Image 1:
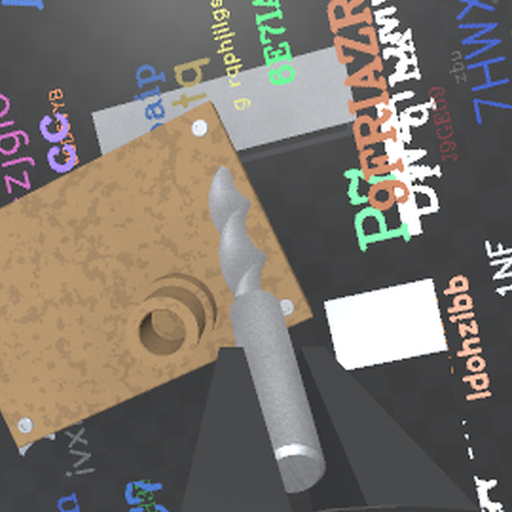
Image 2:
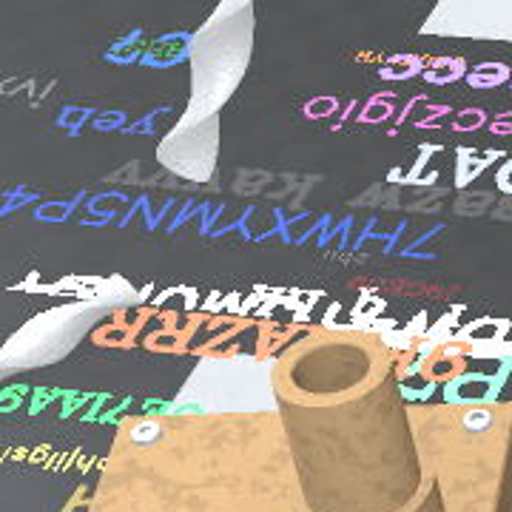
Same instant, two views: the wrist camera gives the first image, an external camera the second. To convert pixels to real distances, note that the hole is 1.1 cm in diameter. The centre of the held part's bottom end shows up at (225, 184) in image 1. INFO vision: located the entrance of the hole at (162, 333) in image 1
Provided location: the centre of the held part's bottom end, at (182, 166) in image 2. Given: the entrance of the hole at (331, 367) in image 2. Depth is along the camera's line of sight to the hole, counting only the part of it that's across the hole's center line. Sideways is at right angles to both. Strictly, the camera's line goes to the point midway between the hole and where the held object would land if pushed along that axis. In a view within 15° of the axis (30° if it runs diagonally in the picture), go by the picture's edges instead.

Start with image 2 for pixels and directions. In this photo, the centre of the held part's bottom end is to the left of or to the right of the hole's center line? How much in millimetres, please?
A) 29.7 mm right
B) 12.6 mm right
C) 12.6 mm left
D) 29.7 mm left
C

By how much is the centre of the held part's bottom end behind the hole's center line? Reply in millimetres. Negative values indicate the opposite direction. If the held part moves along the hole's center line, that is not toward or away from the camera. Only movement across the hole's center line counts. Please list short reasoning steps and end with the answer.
Leading end at (182, 166), hole at (331, 367)
Gap along the axis ≈ 15.4 mm
Pushed straight in, it lands at (206, 248)
Its miss has a component of 146.6 px away from the viewer
Scale that way ≈ 4.07 px/mm
Offset = 146.6 / 4.07 = 36.0 mm
Answer: 36.0

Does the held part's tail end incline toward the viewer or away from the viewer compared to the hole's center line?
toward

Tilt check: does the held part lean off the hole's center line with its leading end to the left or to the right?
left
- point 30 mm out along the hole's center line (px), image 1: (143, 357)
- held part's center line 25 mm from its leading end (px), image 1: (238, 241)
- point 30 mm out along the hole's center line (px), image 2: (286, 200)
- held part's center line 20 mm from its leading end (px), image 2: (214, 68)
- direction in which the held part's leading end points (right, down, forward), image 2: [-0.40, 0.68, 0.62]
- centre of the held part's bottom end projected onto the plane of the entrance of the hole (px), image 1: (228, 183)

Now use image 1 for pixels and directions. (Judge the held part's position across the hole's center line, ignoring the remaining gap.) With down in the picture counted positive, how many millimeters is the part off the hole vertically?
-35.0 mm
